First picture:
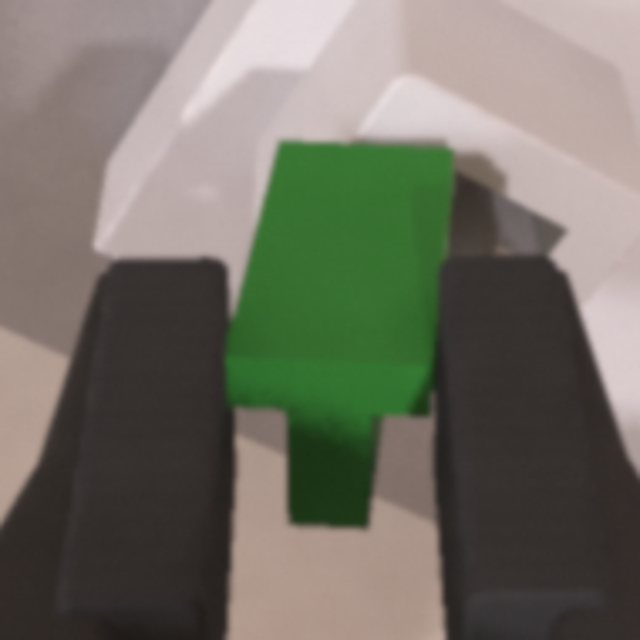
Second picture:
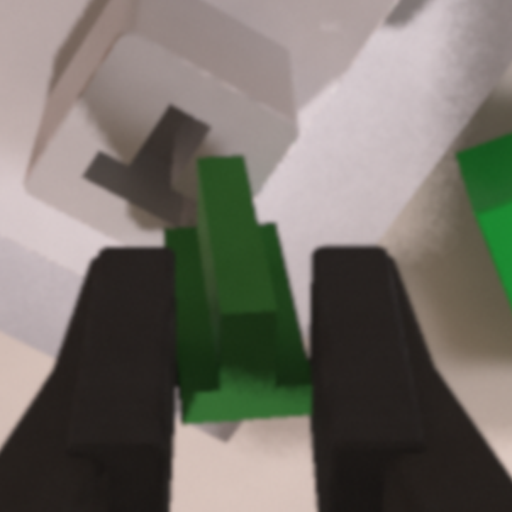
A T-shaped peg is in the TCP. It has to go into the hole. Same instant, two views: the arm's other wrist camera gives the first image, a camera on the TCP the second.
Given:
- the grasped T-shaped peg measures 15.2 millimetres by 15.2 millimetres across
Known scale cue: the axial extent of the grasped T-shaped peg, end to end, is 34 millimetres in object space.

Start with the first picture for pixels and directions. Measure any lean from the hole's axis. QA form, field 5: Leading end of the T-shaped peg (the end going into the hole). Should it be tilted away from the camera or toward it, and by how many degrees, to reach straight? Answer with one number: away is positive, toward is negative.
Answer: -4°
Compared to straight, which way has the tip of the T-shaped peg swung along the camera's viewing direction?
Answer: Away from the camera
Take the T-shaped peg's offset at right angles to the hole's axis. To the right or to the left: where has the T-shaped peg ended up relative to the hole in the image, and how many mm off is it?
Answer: To the left, 7.5 mm
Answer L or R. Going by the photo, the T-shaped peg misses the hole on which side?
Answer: L
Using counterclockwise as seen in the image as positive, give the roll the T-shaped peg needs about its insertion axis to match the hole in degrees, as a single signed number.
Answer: -31
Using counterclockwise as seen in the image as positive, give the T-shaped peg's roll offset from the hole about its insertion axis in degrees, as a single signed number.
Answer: 31
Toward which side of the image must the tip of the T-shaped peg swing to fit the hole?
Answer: Left
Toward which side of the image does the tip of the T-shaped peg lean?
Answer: Right
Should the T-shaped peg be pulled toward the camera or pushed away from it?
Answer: pushed
